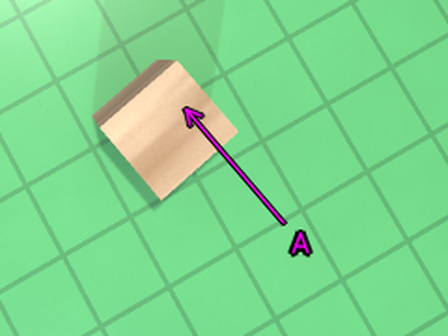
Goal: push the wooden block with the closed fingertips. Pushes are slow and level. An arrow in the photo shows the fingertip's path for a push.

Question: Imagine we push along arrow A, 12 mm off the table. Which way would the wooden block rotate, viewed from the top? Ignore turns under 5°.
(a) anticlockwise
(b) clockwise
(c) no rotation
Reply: a
